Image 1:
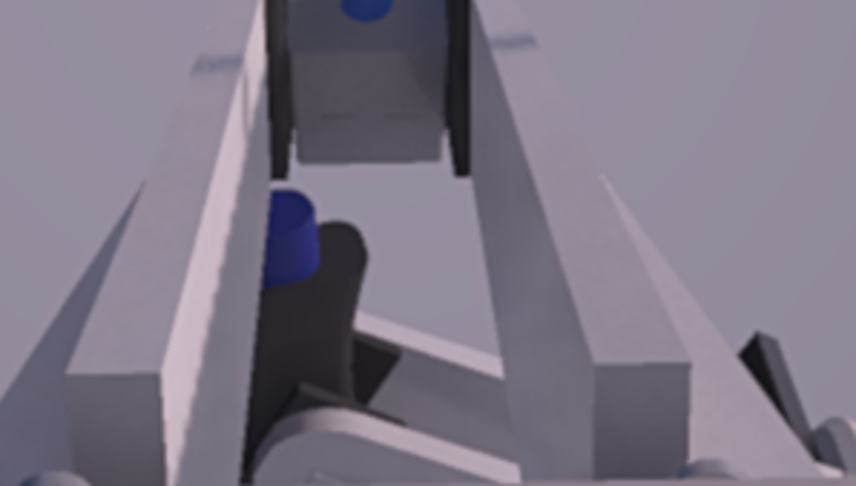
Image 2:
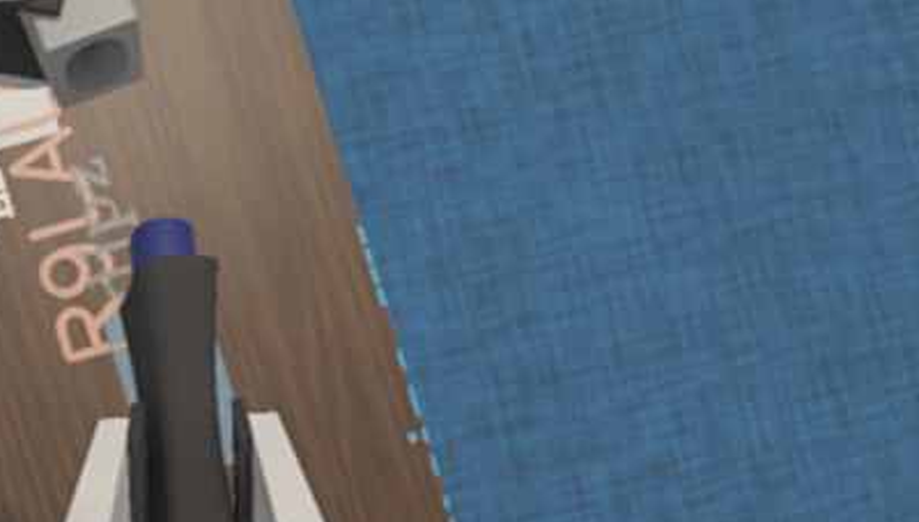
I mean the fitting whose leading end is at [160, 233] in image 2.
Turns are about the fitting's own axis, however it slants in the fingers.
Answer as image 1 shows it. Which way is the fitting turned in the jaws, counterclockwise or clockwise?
Counterclockwise

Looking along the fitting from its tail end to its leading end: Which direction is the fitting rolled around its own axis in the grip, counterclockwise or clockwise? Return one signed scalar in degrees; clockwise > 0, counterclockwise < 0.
12.5
